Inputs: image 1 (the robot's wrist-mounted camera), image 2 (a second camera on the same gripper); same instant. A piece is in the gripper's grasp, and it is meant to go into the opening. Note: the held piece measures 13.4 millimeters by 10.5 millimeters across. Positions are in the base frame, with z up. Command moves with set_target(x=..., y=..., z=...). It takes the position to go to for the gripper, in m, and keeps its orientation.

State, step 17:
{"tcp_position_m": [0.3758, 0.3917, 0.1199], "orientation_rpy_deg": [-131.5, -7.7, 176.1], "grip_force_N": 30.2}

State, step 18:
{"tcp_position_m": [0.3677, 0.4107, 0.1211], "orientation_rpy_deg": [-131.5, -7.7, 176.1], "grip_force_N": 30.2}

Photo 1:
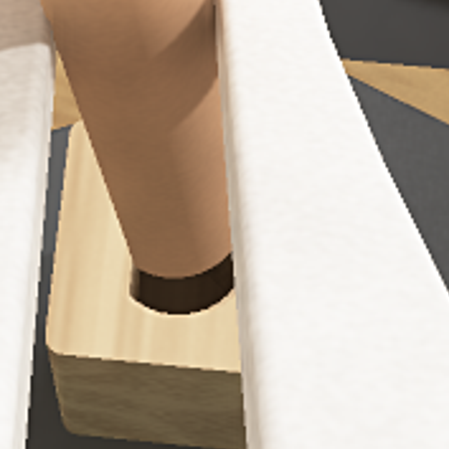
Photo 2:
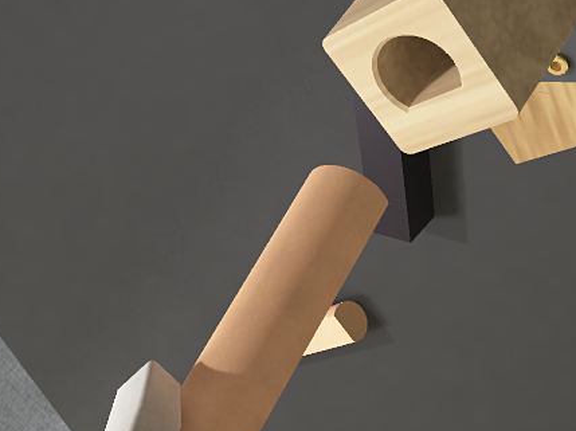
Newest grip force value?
30.2 N
